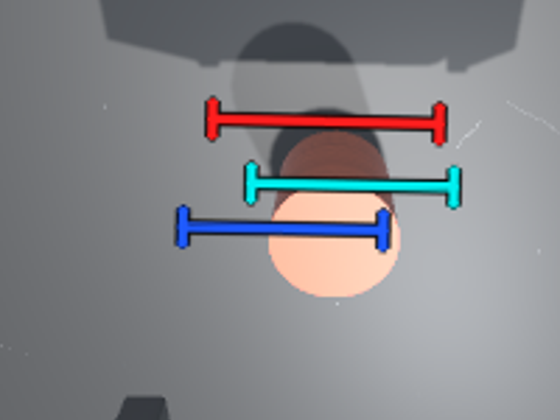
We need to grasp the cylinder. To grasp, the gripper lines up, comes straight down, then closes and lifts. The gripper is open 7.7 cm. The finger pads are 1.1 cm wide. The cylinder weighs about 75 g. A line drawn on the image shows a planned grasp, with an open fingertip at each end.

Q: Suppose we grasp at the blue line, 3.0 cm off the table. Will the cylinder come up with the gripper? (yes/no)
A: no
